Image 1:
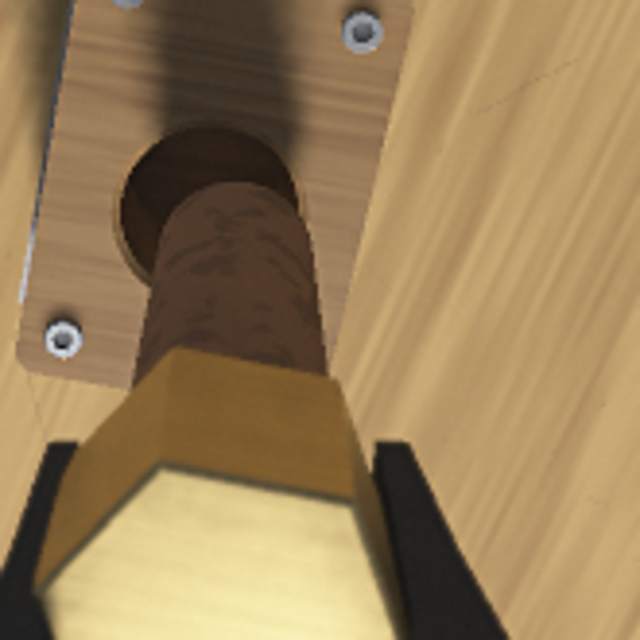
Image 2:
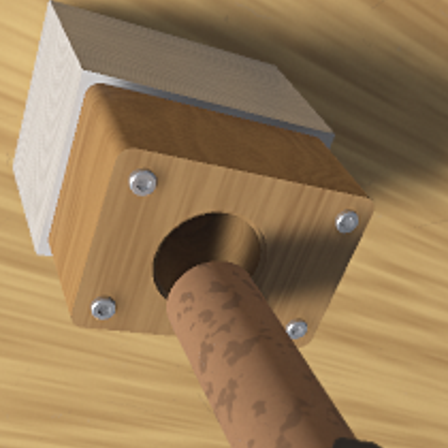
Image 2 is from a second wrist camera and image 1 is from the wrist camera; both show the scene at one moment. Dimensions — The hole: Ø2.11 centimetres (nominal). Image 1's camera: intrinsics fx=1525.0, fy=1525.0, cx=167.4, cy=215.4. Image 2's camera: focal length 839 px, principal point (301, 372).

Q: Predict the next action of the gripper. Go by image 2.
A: Tilt the gripped peg's tail end 2° away from the camera, pivoting on its leading end. Move the gripped peg 3.2 mm right. Then slide it straight in.
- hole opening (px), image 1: (209, 215)
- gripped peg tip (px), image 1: (235, 256)
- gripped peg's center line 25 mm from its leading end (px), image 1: (232, 334)
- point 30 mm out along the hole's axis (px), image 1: (217, 301)
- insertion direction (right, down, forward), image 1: [0.00, -0.29, 0.96]
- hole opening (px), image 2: (211, 263)
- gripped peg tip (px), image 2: (211, 301)
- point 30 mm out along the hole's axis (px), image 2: (262, 360)
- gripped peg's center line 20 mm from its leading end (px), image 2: (247, 364)
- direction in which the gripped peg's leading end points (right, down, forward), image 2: [-0.38, -0.60, 0.71]
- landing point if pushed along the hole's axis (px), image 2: (198, 275)
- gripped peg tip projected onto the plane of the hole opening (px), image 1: (232, 232)

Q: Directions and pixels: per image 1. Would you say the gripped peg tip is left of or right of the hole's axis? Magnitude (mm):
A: 2.4 mm right

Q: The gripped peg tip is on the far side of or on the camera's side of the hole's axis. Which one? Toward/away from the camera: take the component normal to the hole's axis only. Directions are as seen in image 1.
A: far side

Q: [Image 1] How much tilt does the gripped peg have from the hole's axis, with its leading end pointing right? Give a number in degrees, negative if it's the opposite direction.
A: 3
